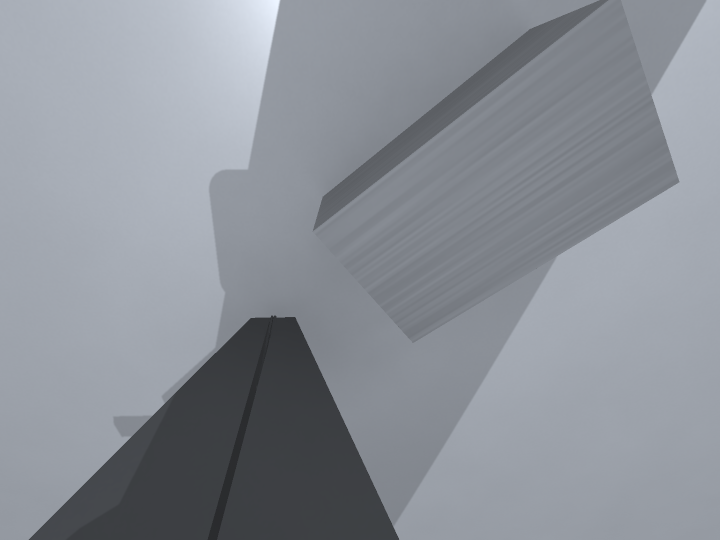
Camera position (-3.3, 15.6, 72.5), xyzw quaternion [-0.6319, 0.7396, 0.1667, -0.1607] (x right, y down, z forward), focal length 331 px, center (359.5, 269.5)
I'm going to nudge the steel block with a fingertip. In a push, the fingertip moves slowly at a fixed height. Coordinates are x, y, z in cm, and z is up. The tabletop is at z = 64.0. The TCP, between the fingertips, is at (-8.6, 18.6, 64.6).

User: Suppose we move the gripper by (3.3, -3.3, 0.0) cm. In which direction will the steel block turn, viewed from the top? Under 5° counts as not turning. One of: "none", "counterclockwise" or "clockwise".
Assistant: clockwise

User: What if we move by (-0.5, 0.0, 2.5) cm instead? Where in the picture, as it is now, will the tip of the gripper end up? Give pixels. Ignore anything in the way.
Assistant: (261, 409)

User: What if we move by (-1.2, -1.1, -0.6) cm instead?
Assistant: (324, 340)

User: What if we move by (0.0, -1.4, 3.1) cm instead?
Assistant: (314, 406)

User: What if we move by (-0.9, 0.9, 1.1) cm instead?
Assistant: (244, 380)

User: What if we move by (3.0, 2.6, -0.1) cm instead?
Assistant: (146, 241)

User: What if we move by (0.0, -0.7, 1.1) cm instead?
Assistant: (292, 347)
